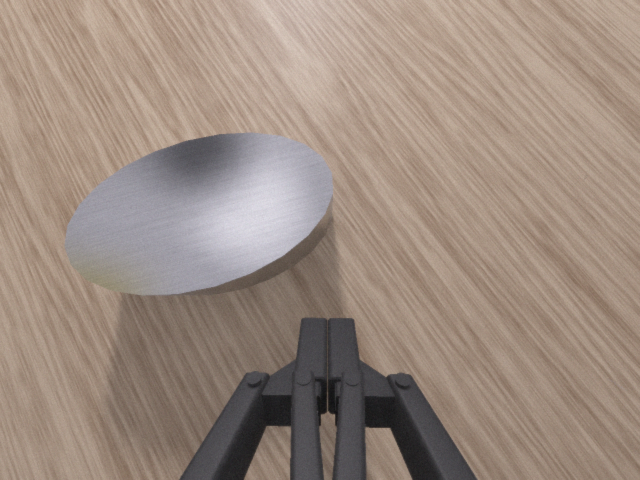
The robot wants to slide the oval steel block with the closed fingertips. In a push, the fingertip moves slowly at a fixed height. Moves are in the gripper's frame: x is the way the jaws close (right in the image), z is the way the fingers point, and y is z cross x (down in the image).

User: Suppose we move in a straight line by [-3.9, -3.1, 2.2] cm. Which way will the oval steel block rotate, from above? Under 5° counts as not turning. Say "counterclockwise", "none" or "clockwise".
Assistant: none

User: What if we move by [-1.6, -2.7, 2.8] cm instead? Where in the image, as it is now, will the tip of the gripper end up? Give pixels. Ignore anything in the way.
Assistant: [293, 246]
